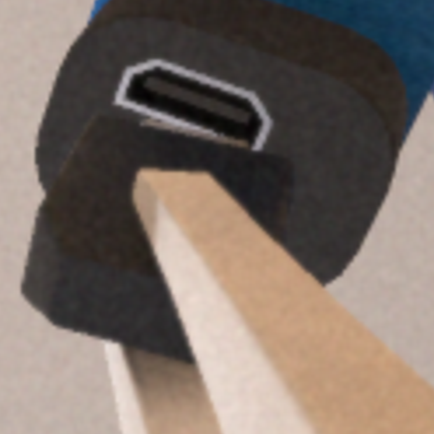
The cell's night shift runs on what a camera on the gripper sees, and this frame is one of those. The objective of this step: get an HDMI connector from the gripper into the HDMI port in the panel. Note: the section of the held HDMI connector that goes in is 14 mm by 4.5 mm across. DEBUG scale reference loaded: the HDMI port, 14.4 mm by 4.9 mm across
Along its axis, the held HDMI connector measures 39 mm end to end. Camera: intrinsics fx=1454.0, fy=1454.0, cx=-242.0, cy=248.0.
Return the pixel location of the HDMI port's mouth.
(195, 102)
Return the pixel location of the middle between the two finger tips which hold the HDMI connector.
(149, 245)
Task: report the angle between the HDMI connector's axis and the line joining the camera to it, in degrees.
20.0°
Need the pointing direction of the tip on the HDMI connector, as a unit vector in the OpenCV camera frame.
[0.37, -0.38, 0.85]
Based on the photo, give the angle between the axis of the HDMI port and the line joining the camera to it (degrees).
23.9°
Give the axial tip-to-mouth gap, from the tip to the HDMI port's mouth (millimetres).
8.5 mm
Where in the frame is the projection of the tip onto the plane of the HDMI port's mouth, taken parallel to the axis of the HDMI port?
(207, 118)
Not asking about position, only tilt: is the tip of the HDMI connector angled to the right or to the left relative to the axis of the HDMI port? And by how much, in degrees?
Left, 2.4°
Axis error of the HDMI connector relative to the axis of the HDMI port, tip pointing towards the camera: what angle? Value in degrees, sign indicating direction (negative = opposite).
-5.8
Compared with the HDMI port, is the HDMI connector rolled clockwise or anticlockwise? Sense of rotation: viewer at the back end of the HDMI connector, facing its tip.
Anticlockwise
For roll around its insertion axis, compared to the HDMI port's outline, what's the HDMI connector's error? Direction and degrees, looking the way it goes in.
Counterclockwise 6.6°
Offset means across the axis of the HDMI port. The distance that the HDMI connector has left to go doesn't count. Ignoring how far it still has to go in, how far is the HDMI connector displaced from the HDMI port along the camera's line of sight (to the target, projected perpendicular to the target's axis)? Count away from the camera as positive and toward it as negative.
+1.0 mm
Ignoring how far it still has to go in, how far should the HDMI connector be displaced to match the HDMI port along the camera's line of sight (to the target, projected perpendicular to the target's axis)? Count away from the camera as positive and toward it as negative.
-1.0 mm
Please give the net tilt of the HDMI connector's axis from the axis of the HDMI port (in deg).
6.2°
